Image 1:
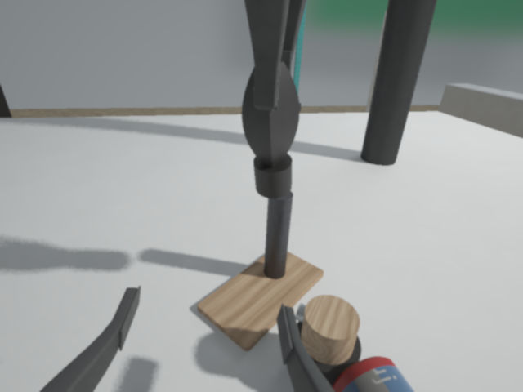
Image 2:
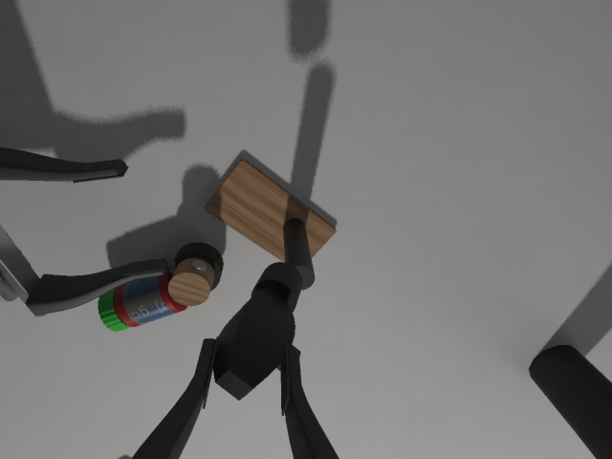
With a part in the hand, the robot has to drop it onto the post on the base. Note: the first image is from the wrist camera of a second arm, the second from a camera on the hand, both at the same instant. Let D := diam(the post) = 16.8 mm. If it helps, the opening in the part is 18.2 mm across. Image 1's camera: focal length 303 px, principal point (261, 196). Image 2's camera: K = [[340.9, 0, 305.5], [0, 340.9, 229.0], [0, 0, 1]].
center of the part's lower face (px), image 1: (273, 186)
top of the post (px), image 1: (280, 193)
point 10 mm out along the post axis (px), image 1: (281, 179)
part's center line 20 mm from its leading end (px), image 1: (272, 160)
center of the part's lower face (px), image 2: (282, 280)
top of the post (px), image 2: (300, 278)
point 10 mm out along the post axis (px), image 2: (301, 288)
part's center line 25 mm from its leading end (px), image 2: (270, 306)
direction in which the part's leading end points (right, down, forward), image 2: [0.16, -0.34, 0.93]
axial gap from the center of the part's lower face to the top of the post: 10 mm
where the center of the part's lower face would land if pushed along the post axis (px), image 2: (282, 270)
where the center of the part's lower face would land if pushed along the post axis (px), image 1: (272, 200)
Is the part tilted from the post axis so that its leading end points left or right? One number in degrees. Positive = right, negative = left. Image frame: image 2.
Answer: 13.6
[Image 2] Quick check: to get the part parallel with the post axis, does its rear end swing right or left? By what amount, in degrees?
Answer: 13.6° right
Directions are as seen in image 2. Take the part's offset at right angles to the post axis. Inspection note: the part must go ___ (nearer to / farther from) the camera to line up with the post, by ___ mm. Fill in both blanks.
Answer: Farther from, 6 mm
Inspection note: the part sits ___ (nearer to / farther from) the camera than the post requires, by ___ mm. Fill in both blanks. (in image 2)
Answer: Nearer to, 6 mm
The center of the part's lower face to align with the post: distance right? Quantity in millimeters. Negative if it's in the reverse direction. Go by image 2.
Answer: 10
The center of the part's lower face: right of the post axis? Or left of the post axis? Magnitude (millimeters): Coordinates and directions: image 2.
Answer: 10 mm left
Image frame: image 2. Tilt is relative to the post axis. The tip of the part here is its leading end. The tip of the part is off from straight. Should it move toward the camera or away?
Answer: toward
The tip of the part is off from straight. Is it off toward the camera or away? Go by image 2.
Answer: away
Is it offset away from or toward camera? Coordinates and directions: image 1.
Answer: Toward
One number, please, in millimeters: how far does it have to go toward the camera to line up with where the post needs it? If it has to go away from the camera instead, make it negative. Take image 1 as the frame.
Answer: -11 mm
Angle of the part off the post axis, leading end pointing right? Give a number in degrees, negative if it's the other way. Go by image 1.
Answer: 4.2
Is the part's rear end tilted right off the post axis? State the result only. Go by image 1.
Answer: no
